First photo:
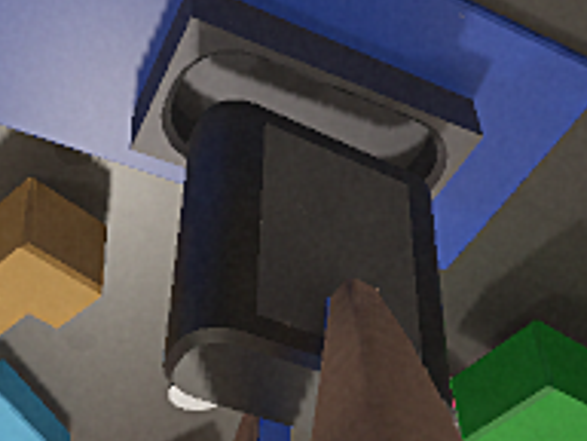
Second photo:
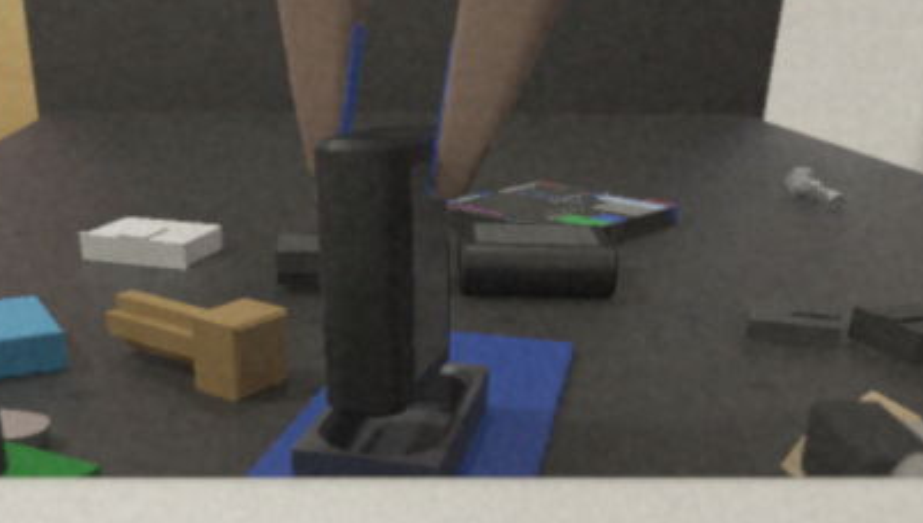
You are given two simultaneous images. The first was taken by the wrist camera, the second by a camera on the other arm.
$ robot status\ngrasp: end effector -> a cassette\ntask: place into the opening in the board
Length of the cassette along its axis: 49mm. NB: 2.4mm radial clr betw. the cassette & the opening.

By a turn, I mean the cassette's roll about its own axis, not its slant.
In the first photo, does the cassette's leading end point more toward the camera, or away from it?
away
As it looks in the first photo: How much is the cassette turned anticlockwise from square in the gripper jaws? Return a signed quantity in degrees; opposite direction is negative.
2
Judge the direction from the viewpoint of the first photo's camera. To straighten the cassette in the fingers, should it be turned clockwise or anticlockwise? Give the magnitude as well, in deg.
2 degrees clockwise
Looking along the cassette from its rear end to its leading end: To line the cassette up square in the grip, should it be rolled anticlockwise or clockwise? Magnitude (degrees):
2 degrees clockwise
